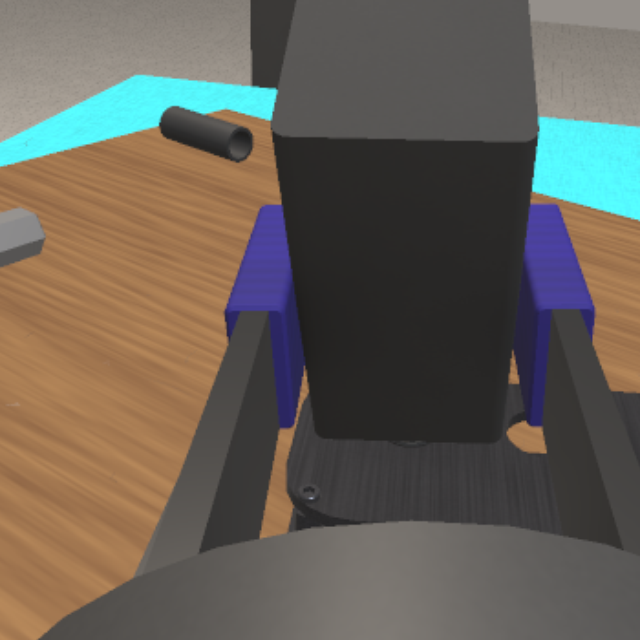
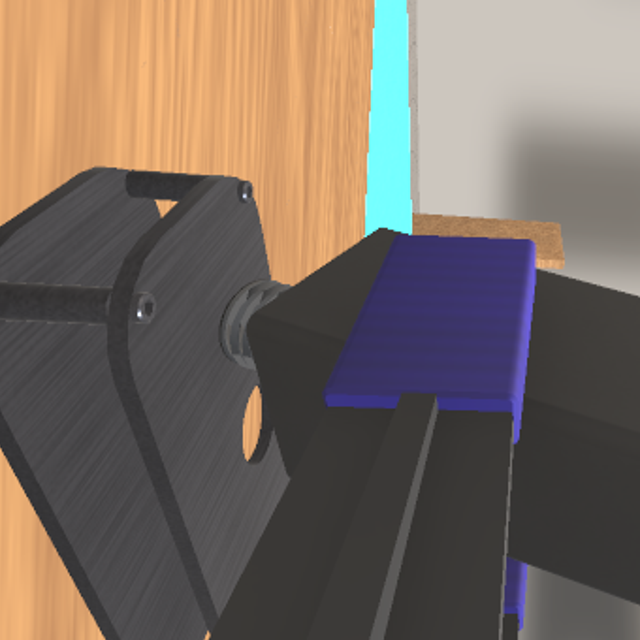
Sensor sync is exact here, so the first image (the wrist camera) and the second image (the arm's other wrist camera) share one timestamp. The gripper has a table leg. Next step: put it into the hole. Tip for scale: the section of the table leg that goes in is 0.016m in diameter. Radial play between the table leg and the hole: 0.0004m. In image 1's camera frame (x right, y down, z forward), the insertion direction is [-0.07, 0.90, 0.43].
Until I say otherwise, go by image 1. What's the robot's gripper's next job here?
Swing the table leg's rear end 25.0° further from the camera, pivoting on its leading end. Shift the table leg 0.0273 m to the right and 0.0059 m further from the camera. Then slide it straight in.
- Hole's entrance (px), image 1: (547, 433)
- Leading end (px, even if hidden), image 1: (411, 413)
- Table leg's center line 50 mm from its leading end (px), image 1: (410, 246)
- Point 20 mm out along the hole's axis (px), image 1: (560, 348)
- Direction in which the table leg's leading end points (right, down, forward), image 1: [0.00, 0.64, 0.77]
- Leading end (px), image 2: (253, 321)
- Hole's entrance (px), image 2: (259, 423)
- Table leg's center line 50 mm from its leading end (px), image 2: (511, 402)
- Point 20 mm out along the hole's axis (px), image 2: (361, 426)
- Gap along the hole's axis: 0.0045 m
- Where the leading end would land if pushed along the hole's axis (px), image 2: (226, 320)
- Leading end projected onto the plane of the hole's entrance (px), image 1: (410, 432)
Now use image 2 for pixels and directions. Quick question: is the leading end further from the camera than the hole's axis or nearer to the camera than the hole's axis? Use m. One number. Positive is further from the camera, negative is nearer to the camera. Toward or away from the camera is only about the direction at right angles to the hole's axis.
-0.0206
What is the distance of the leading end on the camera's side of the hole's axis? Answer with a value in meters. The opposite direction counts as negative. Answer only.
0.0206
